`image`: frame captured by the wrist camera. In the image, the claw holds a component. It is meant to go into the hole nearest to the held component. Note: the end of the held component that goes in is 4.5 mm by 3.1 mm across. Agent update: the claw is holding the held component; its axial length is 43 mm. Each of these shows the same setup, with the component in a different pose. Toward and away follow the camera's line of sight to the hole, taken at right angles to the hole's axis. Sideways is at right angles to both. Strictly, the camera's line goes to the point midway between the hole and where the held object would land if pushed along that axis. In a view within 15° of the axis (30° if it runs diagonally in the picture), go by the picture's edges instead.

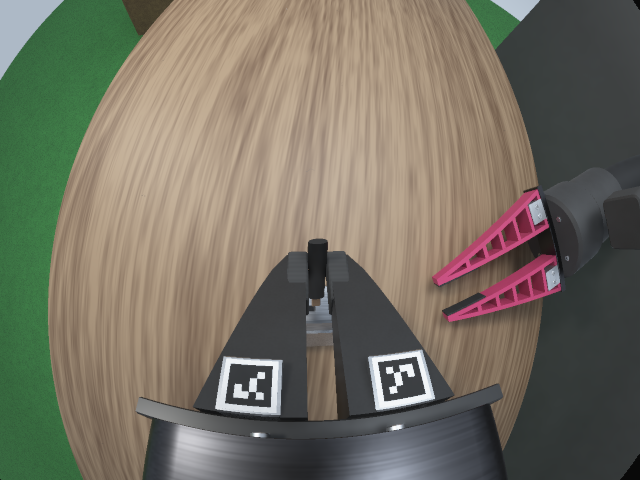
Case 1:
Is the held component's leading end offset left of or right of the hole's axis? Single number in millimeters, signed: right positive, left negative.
1.9
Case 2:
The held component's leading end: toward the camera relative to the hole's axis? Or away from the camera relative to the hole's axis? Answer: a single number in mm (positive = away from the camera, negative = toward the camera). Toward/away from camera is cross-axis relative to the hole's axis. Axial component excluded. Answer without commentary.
0.0
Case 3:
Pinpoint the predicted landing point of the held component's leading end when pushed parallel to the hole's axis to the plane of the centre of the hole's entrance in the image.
(314, 309)
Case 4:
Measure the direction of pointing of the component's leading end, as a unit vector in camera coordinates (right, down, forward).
[-0.01, 0.79, 0.62]

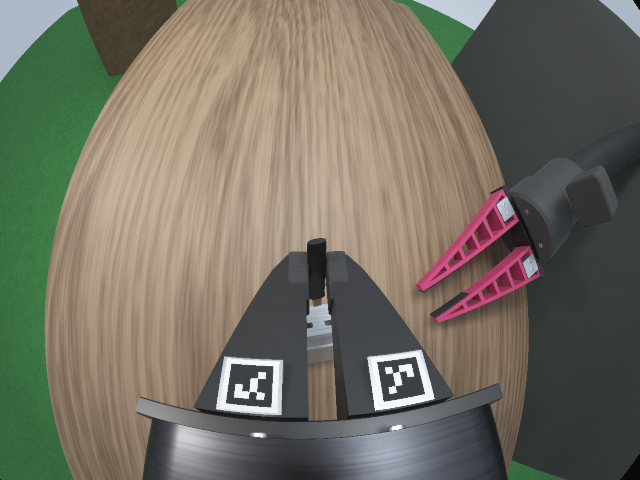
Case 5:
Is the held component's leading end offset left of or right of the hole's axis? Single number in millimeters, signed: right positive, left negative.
2.9
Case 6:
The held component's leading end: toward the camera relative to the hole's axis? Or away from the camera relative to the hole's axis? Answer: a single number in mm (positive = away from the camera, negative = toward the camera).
1.1
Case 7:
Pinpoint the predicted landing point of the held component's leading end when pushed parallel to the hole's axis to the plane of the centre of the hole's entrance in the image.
(313, 324)
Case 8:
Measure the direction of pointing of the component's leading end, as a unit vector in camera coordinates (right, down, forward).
[0.02, 0.79, 0.62]

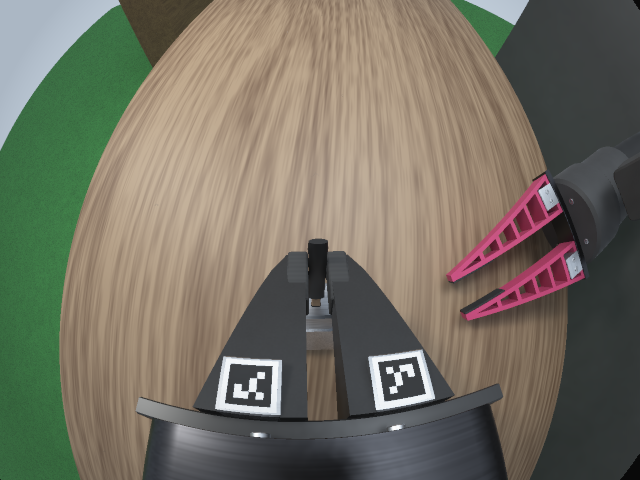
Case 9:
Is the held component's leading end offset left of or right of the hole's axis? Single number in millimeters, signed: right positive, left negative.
0.0
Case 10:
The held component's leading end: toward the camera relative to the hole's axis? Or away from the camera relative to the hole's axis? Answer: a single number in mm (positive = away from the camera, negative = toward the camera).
0.0
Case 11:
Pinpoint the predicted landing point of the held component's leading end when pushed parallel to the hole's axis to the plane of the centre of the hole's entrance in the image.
(316, 304)
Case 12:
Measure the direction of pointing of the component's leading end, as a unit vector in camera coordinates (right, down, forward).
[-0.01, 0.79, 0.62]

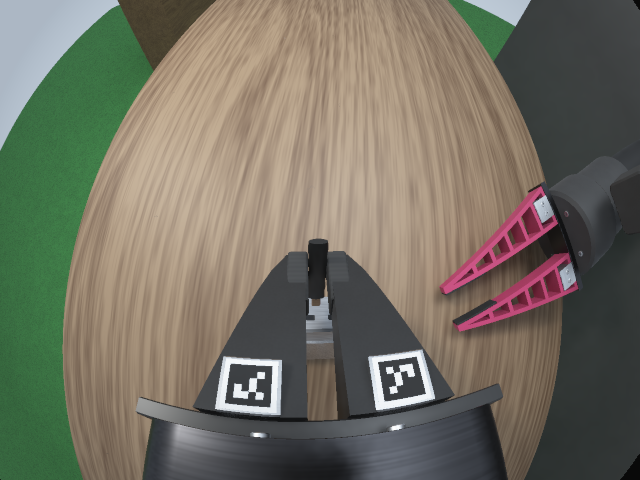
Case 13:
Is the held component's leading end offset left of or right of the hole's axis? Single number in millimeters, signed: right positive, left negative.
2.7
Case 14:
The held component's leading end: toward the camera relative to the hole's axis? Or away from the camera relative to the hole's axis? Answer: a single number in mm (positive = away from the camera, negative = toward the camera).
2.7
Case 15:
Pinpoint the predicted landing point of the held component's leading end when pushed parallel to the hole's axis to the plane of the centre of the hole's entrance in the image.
(315, 313)
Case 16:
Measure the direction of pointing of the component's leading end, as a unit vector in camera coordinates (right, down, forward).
[-0.01, 0.79, 0.62]

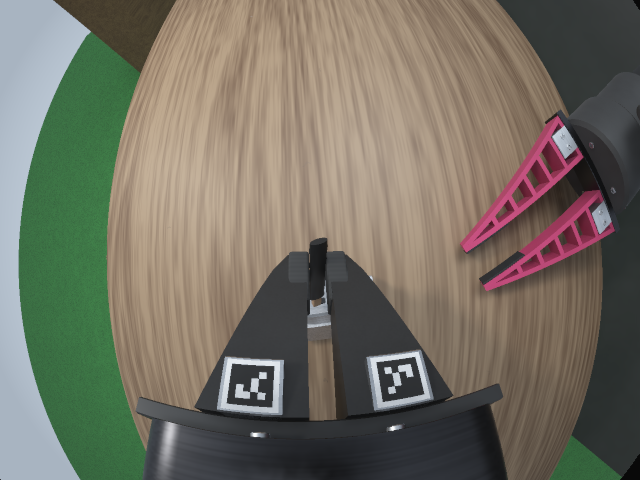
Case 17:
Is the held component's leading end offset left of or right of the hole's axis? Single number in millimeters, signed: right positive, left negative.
-2.9
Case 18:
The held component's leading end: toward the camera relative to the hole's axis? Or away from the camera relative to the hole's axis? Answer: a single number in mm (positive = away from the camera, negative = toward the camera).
-3.1
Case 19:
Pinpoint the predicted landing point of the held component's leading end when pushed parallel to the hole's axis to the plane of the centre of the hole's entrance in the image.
(318, 307)
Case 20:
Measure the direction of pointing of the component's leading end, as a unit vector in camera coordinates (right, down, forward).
[-0.01, 0.79, 0.62]
